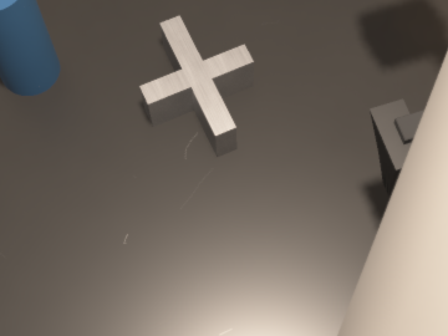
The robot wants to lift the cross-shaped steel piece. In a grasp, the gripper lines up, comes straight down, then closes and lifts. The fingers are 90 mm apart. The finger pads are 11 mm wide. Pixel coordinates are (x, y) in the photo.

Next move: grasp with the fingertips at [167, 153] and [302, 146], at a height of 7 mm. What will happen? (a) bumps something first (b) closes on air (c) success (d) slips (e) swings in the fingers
d
